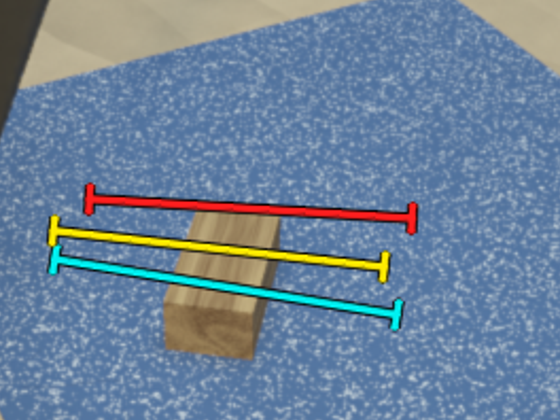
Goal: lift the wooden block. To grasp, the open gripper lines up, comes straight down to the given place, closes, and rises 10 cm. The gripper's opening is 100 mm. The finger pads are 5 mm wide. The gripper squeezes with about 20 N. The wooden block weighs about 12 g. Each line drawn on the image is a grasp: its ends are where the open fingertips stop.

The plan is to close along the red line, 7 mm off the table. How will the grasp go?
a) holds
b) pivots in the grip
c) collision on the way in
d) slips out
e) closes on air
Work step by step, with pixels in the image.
Open fingertips: (89, 199) and (412, 218)
Way in: clear.
Between the pads: nothing. They close 9 mm to the side of it.
Answer: e
